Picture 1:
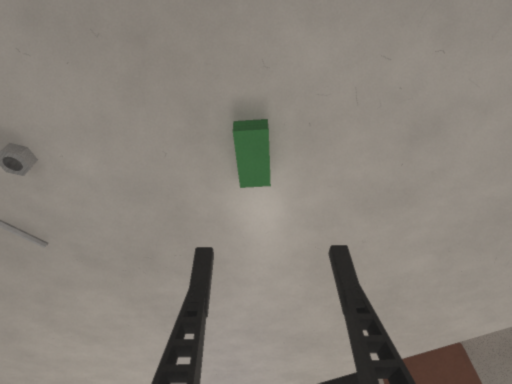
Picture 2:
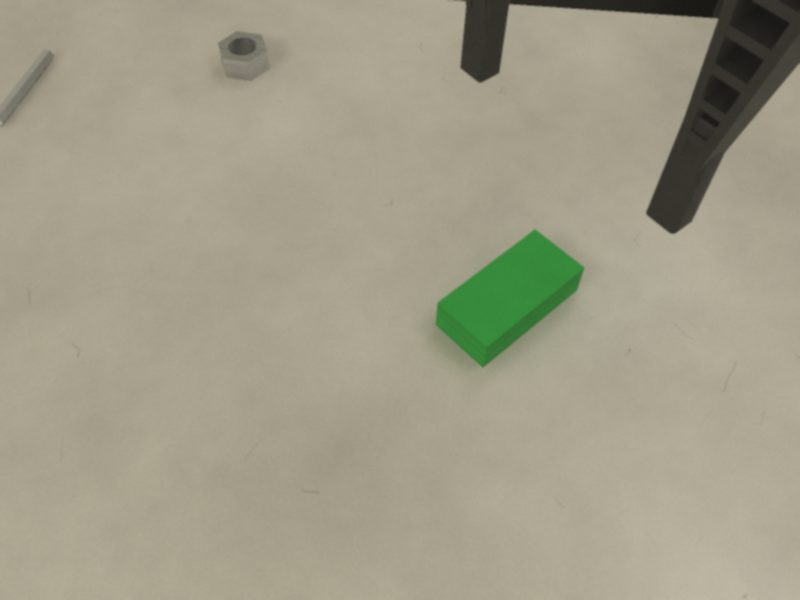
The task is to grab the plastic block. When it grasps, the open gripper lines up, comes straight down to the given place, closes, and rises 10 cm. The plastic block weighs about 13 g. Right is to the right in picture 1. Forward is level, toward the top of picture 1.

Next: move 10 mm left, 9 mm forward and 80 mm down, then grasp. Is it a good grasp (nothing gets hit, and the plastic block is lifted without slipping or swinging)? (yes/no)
yes

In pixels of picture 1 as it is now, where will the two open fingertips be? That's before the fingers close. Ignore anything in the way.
(208, 147) and (293, 146)

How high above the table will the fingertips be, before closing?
7 mm
